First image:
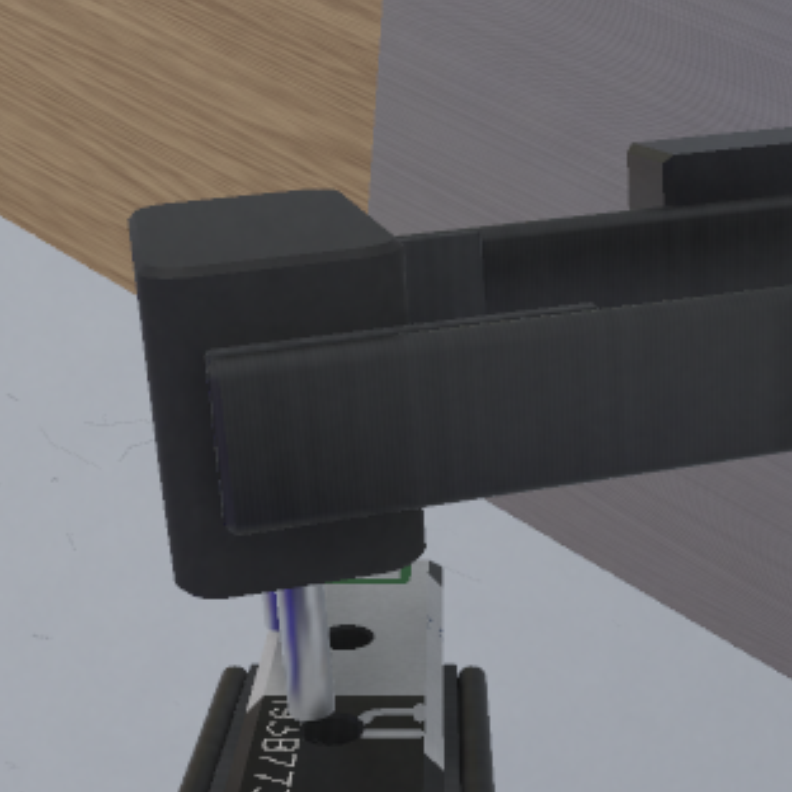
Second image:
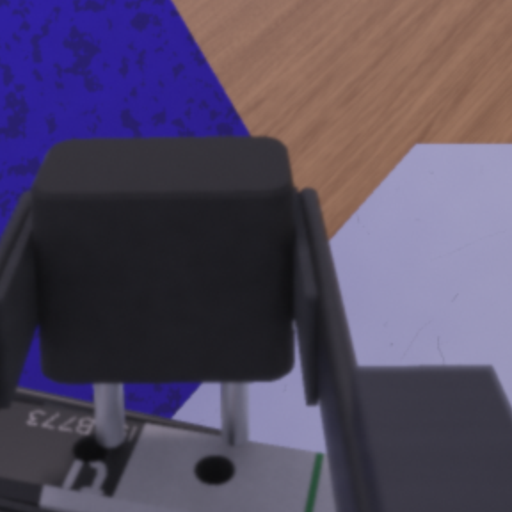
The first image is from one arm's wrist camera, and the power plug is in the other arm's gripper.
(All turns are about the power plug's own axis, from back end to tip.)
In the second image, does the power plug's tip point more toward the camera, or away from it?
away
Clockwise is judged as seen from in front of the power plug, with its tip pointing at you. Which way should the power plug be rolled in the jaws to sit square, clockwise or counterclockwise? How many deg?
0 degrees
